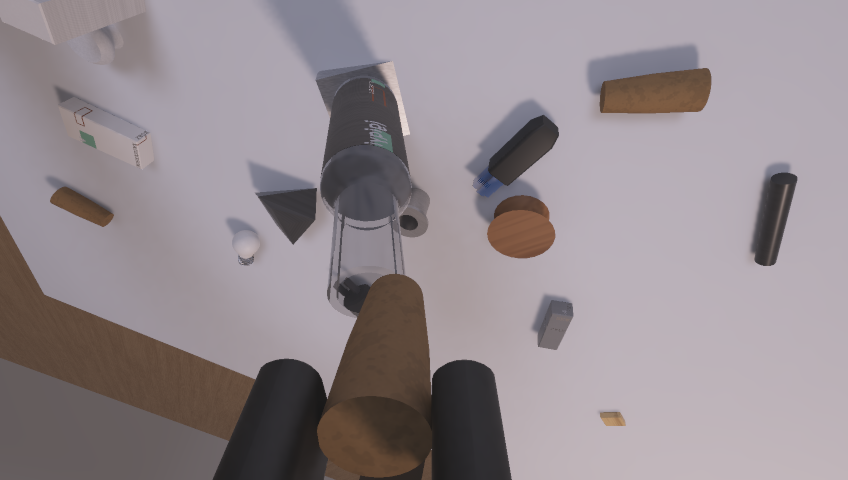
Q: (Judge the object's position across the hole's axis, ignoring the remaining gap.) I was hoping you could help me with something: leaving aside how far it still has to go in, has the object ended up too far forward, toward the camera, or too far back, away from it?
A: forward
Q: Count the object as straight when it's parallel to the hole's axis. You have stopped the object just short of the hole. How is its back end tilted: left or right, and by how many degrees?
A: Left, 8°
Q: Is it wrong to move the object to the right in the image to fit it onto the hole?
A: Yes
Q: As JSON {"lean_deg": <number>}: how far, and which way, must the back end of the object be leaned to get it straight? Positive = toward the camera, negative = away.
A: {"lean_deg": -17}
